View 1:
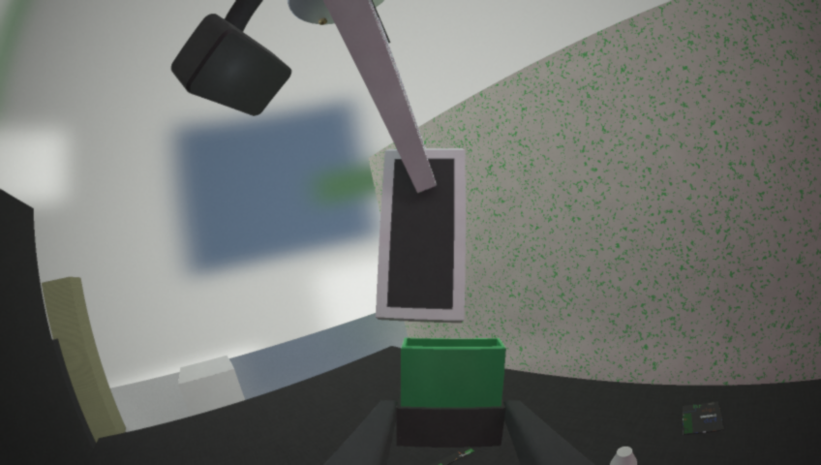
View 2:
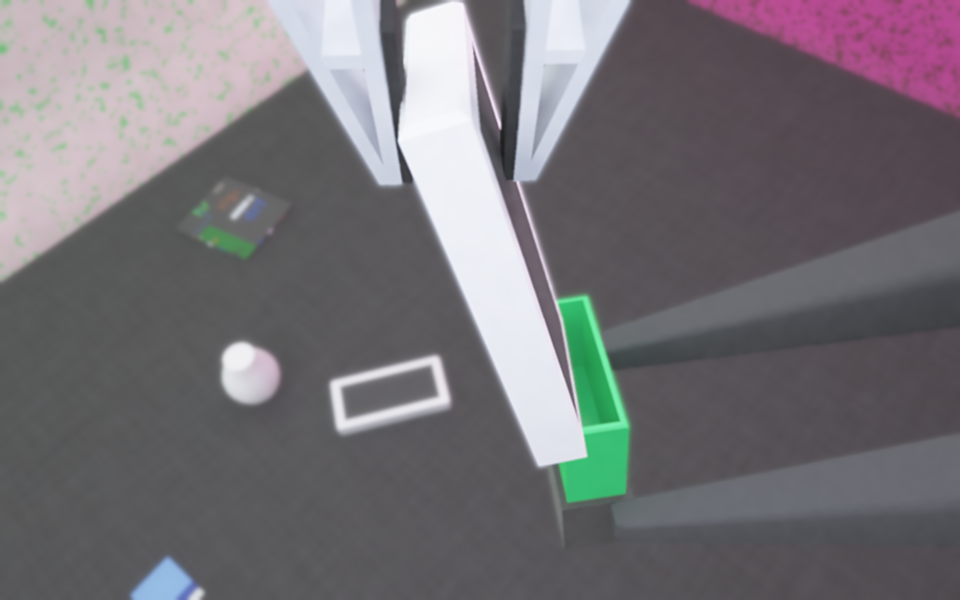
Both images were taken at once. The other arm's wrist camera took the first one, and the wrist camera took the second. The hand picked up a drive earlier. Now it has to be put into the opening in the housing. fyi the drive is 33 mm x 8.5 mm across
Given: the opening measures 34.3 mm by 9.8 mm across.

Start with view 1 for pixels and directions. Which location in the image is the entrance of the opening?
(453, 342)
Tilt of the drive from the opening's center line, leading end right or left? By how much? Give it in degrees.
1 deg left
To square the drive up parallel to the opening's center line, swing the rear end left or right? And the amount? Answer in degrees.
1 deg left
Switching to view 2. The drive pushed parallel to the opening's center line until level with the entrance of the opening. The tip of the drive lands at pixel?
(554, 411)
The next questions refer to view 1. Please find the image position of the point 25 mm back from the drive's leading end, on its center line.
(422, 256)
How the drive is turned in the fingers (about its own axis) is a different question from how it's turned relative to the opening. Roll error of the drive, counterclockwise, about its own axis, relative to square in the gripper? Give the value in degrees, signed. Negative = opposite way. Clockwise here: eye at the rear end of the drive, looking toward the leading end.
0
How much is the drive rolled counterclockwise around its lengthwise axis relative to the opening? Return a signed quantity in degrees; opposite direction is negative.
-4
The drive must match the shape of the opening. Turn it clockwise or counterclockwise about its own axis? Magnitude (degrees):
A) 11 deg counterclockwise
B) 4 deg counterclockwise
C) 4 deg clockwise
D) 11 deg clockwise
B
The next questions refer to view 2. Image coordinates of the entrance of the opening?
(577, 359)
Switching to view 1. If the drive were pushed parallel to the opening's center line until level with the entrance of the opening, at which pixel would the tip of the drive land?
(419, 336)
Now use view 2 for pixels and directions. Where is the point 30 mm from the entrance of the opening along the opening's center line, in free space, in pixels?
(574, 247)
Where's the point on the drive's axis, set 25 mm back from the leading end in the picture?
(519, 299)
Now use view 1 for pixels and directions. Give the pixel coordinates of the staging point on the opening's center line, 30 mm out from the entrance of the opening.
(455, 260)
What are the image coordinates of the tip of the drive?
(420, 321)
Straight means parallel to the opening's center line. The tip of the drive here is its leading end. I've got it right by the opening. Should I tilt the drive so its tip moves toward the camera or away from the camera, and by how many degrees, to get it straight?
Tip away from the camera, 10°
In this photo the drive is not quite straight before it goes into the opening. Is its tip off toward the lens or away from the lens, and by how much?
Toward the lens, 10°
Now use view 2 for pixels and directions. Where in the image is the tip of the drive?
(552, 390)
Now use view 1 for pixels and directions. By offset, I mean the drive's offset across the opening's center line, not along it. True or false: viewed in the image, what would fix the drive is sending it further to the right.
True
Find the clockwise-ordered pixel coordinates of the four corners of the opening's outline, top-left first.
(407, 338), (497, 338), (502, 346), (405, 346)
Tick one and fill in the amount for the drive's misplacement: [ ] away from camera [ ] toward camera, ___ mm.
Away from camera, 7 mm
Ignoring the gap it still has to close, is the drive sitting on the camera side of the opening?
No
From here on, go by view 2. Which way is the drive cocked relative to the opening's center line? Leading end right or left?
Right
